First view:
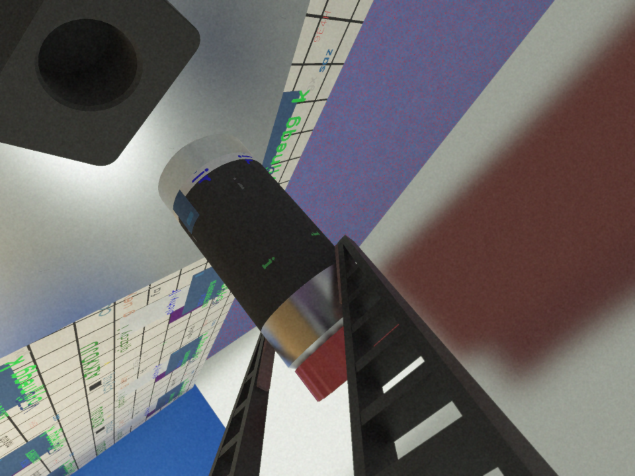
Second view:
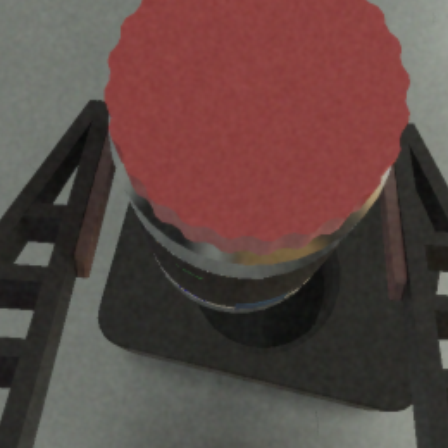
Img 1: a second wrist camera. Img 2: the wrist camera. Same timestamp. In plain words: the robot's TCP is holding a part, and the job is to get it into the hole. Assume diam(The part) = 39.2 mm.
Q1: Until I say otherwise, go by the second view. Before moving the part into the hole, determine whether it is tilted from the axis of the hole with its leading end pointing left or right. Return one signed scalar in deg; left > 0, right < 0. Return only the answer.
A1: +1
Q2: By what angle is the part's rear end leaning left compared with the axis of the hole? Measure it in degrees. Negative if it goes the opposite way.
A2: -1
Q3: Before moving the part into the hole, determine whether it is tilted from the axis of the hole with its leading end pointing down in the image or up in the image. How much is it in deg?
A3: 1° up
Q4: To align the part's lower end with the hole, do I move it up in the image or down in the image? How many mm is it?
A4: 0 mm
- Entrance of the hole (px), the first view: [94, 68]
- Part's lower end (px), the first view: [202, 170]
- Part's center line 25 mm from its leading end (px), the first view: [237, 213]
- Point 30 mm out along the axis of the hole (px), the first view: [126, 106]
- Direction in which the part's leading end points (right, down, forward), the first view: [-0.64, -0.72, 0.27]
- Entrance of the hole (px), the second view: [263, 273]
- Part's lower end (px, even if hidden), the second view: [238, 221]
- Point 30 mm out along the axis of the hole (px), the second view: [266, 259]
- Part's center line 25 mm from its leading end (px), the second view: [241, 200]
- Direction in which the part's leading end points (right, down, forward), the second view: [-0.05, 0.33, 0.94]
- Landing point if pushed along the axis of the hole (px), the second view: [236, 272]
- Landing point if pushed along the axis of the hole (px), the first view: [100, 52]
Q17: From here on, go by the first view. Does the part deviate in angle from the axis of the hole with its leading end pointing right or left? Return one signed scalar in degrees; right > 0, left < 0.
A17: +1
